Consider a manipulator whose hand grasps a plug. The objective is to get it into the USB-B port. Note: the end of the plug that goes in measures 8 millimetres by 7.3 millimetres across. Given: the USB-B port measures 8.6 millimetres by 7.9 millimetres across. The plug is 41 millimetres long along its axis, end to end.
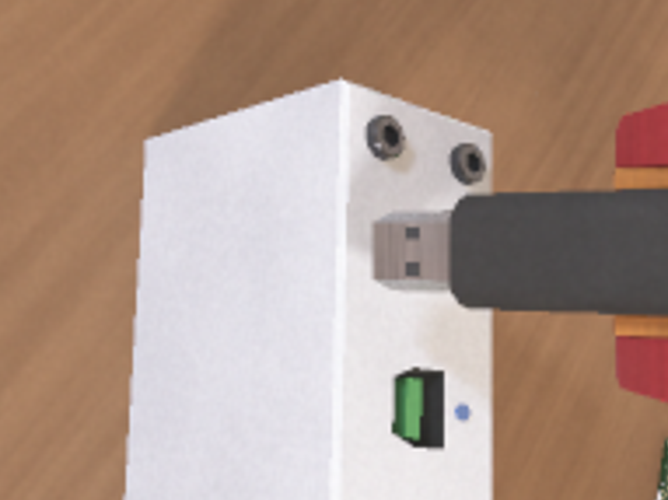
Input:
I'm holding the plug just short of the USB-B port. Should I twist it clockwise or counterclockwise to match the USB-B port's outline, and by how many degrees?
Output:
Clockwise, 9 degrees.
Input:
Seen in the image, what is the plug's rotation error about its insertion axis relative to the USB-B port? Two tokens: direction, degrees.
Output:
anticlockwise 9
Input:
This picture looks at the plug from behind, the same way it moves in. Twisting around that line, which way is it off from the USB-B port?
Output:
Counterclockwise.
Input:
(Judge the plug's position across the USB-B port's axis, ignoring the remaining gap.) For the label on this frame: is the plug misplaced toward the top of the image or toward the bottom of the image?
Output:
Top
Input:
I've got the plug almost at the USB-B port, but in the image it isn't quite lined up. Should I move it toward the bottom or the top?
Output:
bottom
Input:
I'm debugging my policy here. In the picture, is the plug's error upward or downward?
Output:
Upward
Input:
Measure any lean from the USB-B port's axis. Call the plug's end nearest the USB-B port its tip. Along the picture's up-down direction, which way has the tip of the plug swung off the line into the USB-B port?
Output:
Upward
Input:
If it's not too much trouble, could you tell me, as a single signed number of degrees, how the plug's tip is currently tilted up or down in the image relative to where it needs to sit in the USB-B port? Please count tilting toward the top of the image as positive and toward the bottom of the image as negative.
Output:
+9°
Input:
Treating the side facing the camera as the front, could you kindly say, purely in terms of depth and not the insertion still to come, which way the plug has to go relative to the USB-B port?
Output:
Toward the back
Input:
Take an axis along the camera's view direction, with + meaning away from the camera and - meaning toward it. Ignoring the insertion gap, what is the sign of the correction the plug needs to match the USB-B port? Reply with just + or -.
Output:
+
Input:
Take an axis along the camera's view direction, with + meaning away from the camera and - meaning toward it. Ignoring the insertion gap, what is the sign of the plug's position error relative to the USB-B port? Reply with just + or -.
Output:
-
